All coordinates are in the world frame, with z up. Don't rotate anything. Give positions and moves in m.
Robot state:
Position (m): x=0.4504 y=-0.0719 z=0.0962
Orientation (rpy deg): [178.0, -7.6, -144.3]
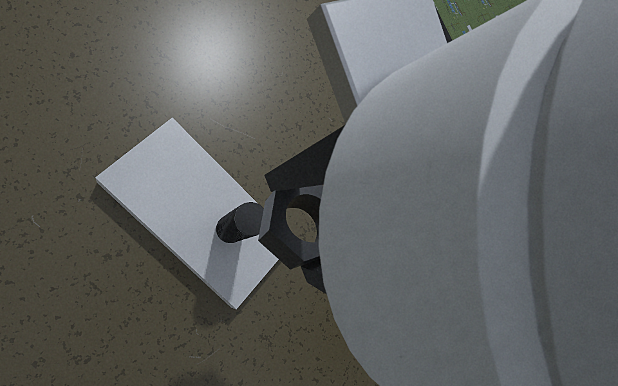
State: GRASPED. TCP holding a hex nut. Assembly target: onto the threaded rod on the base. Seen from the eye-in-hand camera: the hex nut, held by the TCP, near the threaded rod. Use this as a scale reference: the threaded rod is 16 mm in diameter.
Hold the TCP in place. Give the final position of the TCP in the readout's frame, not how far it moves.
x=0.4504 y=-0.0719 z=0.0962
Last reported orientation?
[178.0, -7.6, -144.3]
